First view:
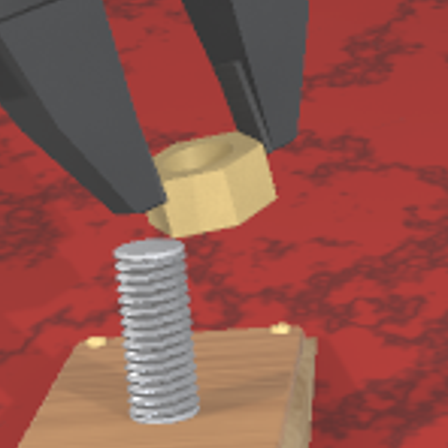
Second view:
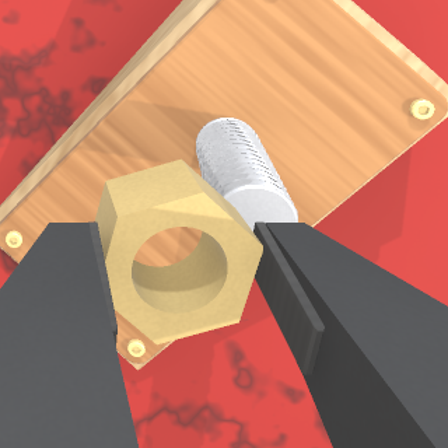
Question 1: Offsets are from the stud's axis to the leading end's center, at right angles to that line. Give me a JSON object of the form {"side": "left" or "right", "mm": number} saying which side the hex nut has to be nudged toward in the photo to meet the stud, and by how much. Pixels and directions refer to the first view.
{"side": "left", "mm": 14.9}

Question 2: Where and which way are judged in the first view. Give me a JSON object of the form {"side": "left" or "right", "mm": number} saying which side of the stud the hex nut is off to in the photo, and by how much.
{"side": "right", "mm": 14.9}

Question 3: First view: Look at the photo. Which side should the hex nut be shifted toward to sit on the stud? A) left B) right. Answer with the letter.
A

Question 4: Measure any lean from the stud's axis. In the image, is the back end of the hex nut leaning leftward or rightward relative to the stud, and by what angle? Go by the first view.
Leftward, 10°

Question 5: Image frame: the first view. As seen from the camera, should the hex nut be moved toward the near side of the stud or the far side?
near

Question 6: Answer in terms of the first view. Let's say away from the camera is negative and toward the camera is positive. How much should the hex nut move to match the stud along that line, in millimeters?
+10.4 mm

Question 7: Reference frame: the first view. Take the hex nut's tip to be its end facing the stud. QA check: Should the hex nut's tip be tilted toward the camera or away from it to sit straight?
The tip should be tilted 6° toward the camera.

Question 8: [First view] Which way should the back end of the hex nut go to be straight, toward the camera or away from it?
Away from the camera, by 6°.

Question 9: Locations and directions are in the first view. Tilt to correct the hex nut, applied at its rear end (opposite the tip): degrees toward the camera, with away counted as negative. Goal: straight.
-6°
